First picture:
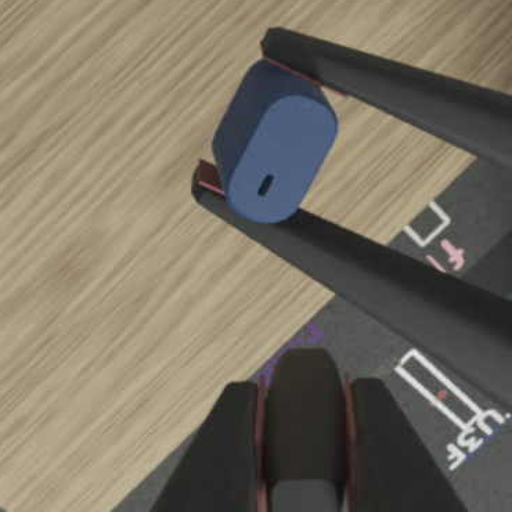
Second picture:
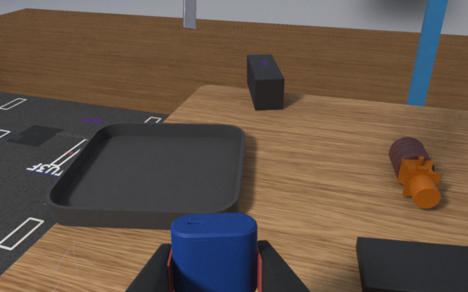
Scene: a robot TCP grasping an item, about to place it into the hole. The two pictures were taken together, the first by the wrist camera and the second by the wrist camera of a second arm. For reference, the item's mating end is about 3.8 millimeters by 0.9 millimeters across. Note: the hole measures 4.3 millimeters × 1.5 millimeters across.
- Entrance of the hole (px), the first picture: (265, 185)
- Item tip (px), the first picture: (306, 339)
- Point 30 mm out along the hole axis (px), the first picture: (292, 257)
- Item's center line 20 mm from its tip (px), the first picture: (305, 403)
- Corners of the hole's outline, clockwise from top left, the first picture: (267, 174), (274, 177), (263, 196), (256, 193)
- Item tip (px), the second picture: (189, 28)
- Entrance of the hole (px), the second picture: (195, 222)
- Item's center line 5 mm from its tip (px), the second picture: (189, 10)
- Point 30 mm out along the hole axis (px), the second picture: (191, 129)
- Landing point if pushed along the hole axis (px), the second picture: (196, 218)
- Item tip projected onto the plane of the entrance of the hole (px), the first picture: (249, 177)
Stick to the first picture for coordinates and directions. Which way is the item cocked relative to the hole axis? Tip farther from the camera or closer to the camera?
Farther
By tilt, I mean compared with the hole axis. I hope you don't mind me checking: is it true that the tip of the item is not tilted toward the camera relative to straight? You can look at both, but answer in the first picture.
Yes
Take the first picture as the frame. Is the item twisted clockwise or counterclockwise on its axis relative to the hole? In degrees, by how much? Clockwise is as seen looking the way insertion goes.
28 deg counterclockwise
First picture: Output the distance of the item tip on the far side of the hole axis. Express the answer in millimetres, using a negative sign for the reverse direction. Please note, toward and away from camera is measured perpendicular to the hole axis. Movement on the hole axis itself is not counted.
-2.6
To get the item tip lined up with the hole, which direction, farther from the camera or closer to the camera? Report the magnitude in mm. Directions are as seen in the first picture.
2.6 mm farther
